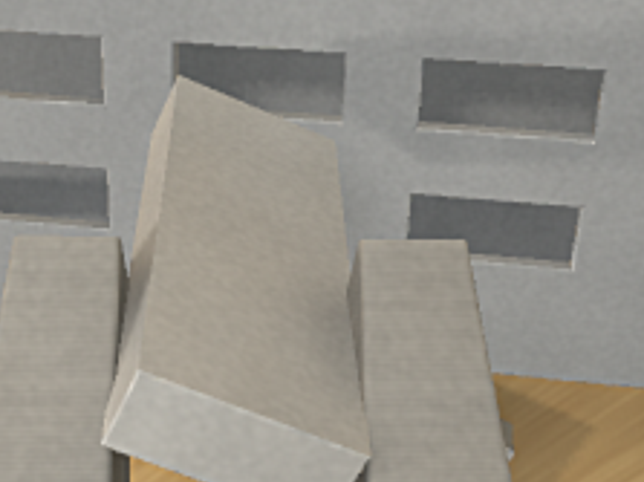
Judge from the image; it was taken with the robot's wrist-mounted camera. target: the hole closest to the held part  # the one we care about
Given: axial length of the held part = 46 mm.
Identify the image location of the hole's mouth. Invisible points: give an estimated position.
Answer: [258, 83]
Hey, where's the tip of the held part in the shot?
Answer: [243, 136]
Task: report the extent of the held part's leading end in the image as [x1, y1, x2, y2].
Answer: [152, 74, 334, 195]
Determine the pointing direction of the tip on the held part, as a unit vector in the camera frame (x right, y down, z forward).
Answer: [0.04, -0.51, 0.86]
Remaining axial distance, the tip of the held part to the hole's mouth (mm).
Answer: 7.4 mm
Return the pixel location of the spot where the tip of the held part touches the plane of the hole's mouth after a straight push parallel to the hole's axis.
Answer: [255, 102]
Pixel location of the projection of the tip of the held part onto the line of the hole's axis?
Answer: [246, 116]
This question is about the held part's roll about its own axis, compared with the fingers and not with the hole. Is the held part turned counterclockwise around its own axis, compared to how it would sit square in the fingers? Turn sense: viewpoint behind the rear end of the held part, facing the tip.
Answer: no
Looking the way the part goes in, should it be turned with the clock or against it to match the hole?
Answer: Against it
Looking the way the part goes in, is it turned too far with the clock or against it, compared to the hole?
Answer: With it
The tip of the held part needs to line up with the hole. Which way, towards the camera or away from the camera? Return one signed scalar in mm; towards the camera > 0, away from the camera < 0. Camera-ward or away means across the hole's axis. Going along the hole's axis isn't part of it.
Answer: 1.9
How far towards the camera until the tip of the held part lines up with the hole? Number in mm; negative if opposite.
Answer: 1.9
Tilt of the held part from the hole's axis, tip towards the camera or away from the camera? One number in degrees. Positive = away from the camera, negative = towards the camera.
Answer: 4.0
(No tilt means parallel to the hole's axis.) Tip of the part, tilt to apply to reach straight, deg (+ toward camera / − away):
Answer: 4.0°
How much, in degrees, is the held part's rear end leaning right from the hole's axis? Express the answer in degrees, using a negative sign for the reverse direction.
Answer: 7.1
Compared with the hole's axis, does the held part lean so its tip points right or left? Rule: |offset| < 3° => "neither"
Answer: left
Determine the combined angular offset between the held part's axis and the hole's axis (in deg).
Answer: 8.2
